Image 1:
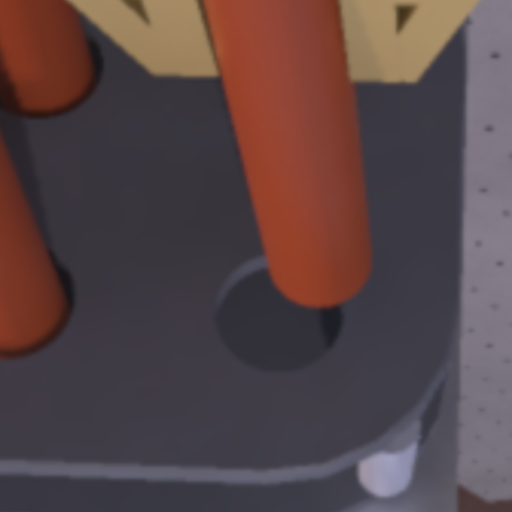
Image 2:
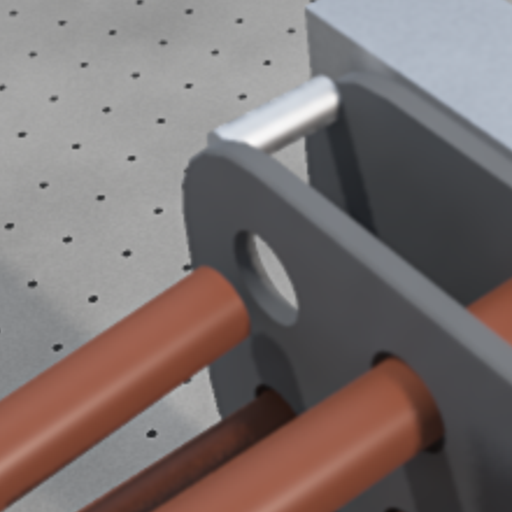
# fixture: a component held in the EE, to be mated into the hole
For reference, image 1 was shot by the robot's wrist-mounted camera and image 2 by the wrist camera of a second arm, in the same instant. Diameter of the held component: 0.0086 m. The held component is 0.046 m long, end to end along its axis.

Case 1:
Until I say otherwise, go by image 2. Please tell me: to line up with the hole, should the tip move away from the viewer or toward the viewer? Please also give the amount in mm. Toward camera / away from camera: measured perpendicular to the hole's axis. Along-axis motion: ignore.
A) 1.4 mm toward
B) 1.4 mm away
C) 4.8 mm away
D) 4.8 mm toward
D
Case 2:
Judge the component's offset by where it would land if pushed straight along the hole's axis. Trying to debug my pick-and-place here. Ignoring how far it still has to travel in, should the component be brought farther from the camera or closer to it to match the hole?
Closer
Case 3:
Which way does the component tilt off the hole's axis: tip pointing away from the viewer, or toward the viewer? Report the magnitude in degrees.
away, 2°
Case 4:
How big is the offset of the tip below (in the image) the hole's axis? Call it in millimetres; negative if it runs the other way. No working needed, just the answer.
0.0
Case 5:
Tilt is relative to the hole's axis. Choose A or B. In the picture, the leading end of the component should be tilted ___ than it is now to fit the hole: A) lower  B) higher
A
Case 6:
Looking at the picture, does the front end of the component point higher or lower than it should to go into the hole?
higher
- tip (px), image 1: [320, 259]
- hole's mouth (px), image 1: [279, 312]
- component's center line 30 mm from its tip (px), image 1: [287, 66]
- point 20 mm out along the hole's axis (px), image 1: [272, 210]
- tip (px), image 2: [223, 302]
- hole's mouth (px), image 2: [265, 278]
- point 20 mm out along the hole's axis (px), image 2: [89, 380]
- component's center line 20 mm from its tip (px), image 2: [56, 417]
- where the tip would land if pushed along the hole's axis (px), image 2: [249, 287]
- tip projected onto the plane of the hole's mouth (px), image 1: [320, 274]
